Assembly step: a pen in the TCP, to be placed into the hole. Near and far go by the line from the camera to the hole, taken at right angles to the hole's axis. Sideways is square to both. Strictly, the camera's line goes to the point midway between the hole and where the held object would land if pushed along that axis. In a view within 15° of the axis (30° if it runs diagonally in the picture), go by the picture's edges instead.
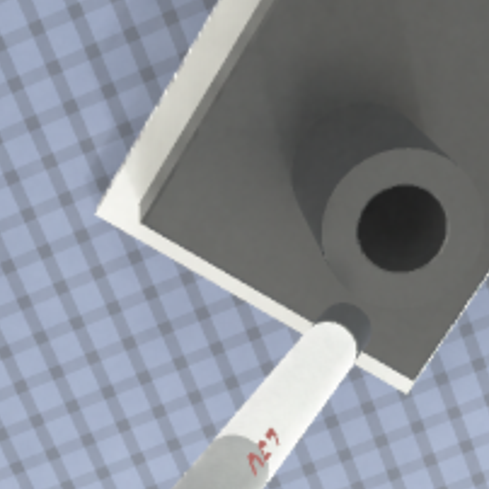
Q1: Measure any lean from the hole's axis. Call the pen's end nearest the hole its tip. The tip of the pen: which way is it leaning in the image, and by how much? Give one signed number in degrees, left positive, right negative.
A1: -18°
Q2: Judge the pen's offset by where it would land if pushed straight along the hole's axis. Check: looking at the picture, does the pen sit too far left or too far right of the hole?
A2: Too far left
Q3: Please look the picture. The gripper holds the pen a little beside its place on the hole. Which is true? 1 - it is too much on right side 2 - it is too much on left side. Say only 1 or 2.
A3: 2
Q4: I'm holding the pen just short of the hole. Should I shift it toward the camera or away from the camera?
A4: I should shift it toward the camera.
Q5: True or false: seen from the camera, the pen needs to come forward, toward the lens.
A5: True
